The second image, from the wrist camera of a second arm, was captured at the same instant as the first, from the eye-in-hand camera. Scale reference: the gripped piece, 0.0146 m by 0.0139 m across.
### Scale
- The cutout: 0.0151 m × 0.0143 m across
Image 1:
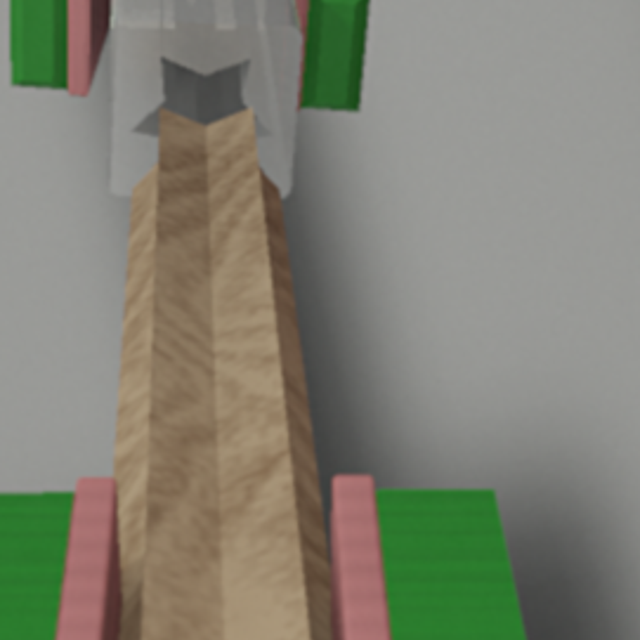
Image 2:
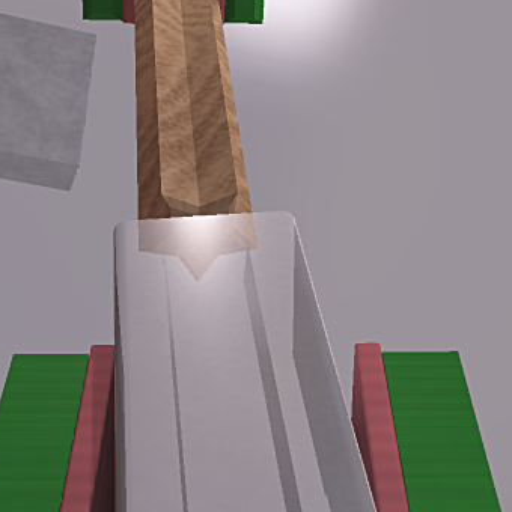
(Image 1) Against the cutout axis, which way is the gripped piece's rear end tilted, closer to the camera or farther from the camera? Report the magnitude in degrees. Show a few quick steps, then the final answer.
If it were straight, the gripped piece would be seen about 28° from end-on
It's seen about 22° from end-on
Its rear end leans 28 - 22 = 6° closer to the camera, so its tip points farther from the camera
So: 6° closer
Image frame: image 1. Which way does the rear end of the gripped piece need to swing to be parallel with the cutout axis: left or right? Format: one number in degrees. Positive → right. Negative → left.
1
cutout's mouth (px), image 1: [203, 112]
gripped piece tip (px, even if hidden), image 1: [205, 163]
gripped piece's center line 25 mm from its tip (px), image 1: [209, 274]
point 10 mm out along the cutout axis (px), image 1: [205, 157]
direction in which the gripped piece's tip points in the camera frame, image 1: [-0.04, -0.36, 0.93]
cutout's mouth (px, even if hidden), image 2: [206, 293]
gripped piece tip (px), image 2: [199, 238]
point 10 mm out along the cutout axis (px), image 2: [200, 244]
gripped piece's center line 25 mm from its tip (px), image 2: [189, 126]
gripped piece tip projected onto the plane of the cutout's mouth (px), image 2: [206, 293]
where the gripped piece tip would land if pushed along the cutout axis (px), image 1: [203, 112]
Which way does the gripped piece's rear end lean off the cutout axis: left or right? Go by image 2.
right
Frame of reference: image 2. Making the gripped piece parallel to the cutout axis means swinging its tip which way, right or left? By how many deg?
2° right
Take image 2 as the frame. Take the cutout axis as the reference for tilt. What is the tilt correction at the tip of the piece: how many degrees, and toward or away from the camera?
6° toward the camera
